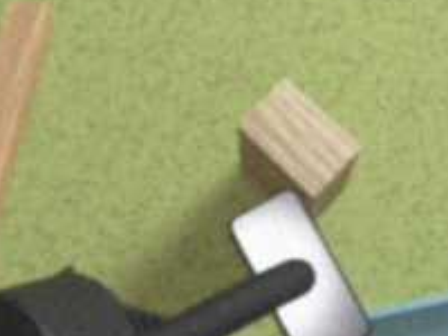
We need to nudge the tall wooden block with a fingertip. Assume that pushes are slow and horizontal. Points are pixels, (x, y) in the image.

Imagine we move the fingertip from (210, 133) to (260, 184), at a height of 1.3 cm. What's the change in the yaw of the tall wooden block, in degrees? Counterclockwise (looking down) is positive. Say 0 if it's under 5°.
26
